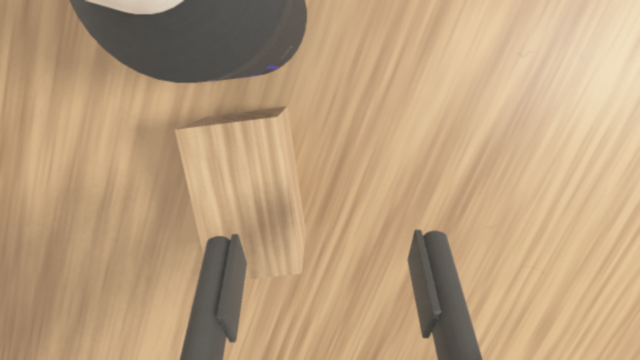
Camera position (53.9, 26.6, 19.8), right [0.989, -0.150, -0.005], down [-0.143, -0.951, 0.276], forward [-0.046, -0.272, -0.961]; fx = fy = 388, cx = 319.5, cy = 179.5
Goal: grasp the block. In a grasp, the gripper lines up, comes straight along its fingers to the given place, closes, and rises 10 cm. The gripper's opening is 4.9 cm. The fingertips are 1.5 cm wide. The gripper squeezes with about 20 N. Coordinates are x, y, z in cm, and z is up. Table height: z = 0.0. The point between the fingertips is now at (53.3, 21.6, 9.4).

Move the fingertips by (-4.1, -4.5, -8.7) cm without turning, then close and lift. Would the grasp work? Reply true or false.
false

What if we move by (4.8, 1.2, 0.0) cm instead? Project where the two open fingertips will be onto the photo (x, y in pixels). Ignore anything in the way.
(403, 187) and (579, 182)

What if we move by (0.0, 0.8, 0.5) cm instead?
(234, 230) and (411, 225)

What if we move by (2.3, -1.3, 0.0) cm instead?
(328, 277) and (492, 273)

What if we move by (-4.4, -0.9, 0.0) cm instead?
(108, 294) and (268, 290)

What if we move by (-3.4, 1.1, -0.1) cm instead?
(122, 229) and (289, 225)

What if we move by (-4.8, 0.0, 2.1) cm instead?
(37, 312) and (234, 307)

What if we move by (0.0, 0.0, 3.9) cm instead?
(204, 337) and (454, 332)
